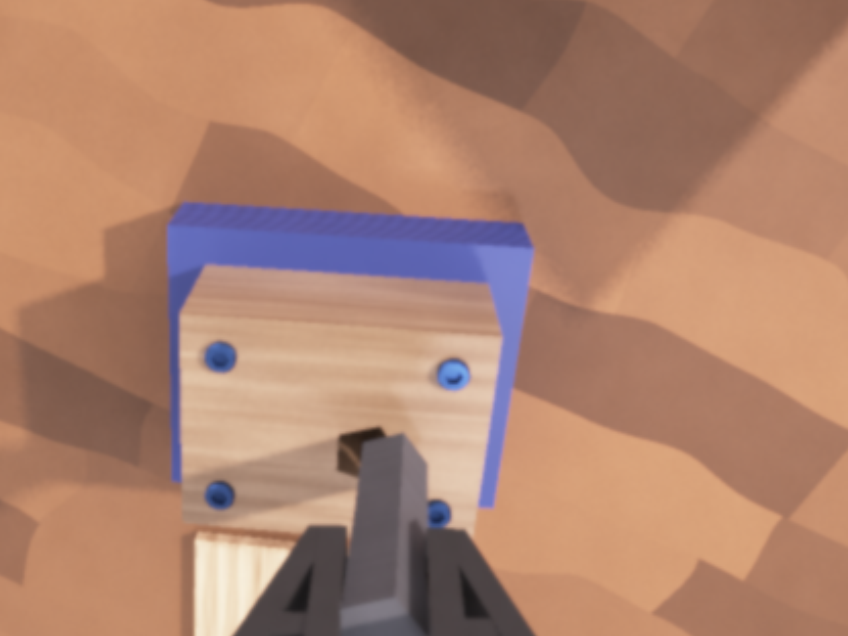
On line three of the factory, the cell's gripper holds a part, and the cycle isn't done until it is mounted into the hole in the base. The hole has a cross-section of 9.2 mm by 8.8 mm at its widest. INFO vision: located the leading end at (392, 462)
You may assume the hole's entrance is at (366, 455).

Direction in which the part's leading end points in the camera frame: [0.14, -0.38, 0.91]
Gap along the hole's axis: 0.38 cm
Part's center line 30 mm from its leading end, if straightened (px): (392, 610)
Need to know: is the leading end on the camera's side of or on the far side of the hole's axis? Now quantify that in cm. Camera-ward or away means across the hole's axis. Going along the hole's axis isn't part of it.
Camera's side, 0.12 cm
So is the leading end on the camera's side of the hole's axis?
Yes
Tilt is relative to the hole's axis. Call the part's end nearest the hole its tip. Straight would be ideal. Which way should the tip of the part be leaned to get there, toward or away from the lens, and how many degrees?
Toward the lens, 3°
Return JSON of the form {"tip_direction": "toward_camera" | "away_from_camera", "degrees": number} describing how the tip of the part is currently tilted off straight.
{"tip_direction": "away_from_camera", "degrees": 3}
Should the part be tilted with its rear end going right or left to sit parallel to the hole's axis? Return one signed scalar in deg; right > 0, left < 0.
2
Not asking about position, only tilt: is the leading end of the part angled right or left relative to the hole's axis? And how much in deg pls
Right, 2°
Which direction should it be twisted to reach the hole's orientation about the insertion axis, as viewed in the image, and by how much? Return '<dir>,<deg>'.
clockwise,4
